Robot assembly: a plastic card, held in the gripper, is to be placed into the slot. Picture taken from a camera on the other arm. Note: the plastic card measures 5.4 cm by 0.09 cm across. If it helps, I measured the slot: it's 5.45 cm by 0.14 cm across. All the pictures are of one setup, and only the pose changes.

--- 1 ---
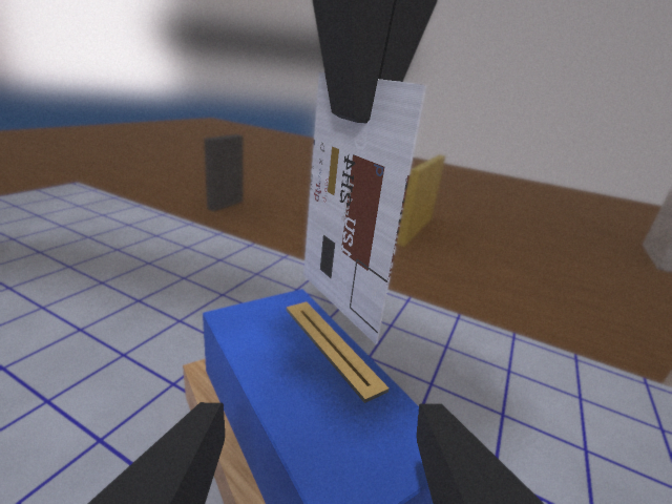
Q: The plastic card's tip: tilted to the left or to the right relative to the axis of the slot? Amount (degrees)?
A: 0°
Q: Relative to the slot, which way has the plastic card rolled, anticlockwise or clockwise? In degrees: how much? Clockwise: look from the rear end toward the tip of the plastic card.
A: 0°
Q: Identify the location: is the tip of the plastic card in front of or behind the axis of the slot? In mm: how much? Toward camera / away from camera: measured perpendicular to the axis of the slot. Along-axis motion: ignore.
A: 0 mm
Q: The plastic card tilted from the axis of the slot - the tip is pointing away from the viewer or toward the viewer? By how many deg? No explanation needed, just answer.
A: 0°
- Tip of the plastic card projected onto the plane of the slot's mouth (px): [331, 342]
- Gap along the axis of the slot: 19 mm

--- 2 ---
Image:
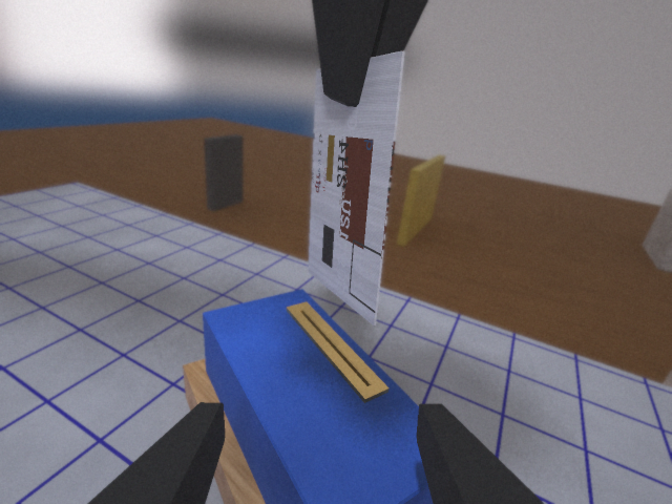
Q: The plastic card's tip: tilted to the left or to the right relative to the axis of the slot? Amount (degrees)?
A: Right, 3°
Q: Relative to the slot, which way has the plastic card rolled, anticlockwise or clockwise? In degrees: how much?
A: Clockwise, 5°
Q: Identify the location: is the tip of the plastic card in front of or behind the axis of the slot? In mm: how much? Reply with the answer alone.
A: 0 mm
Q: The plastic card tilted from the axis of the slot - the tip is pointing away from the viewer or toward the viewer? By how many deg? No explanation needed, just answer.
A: Toward, 7°
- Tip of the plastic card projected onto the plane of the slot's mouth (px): [331, 342]
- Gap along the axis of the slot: 24 mm

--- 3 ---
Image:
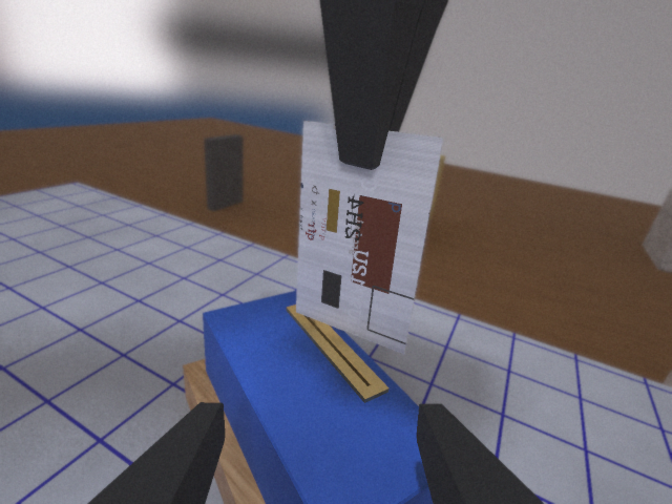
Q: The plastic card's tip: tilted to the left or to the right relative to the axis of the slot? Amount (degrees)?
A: Right, 2°
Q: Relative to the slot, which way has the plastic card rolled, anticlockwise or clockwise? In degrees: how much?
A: Anticlockwise, 27°
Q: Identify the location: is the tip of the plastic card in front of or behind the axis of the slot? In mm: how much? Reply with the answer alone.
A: Behind, 5 mm
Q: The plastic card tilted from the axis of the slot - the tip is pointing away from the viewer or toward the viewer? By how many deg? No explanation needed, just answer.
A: Toward, 2°
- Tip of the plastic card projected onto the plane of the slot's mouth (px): [345, 337]
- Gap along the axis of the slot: 3 mm

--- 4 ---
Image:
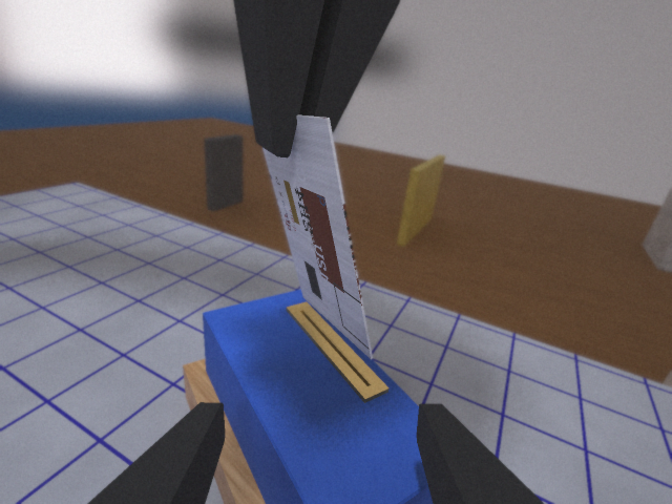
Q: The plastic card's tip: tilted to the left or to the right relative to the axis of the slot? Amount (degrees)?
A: Right, 16°
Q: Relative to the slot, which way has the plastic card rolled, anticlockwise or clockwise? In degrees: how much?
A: Clockwise, 1°
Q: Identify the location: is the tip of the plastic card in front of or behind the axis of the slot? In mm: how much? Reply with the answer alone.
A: 0 mm
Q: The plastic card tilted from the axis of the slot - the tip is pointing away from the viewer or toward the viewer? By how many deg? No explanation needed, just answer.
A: Away, 5°
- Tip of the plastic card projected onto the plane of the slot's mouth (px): [331, 342]
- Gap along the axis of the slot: 10 mm

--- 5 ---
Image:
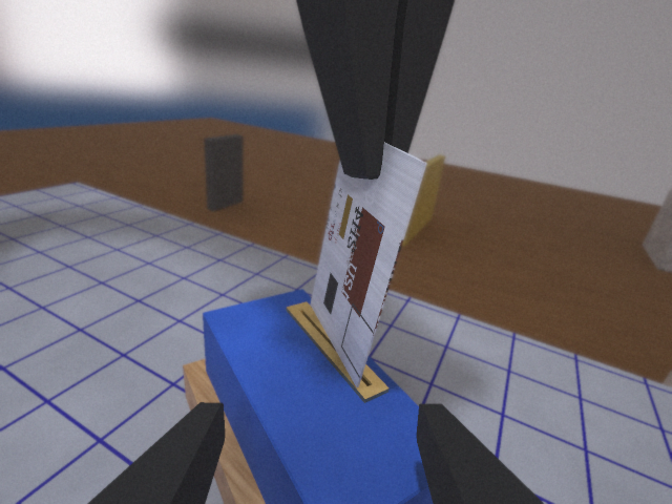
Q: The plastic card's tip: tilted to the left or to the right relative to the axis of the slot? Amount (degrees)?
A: Left, 5°
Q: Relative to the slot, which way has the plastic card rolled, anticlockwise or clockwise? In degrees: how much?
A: Clockwise, 11°
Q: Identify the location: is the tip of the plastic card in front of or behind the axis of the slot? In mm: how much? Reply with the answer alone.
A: 0 mm
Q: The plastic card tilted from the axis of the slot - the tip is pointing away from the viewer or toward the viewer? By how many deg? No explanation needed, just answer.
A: 0°
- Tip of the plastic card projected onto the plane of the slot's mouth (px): [330, 342]
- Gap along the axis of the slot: 1 mm

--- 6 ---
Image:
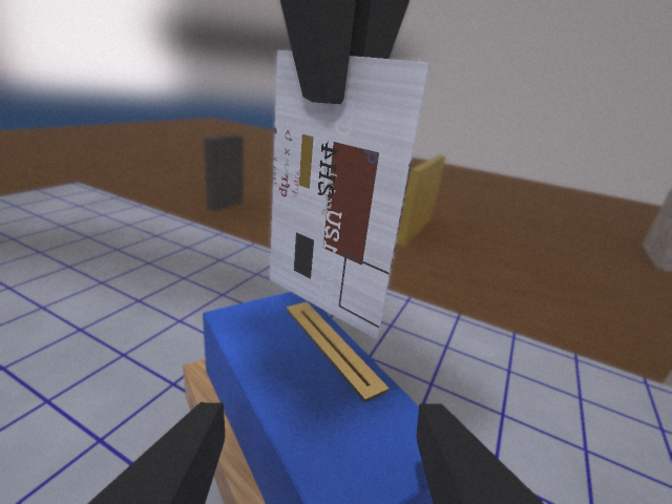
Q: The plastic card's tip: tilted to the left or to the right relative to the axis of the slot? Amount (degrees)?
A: 0°
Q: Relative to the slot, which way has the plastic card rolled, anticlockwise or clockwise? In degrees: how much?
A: Anticlockwise, 18°
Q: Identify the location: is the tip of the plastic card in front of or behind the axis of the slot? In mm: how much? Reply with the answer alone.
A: In front, 10 mm
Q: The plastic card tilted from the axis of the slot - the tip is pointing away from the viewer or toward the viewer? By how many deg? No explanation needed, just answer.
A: 0°
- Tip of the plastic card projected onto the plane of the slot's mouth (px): [313, 355]
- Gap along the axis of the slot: 24 mm
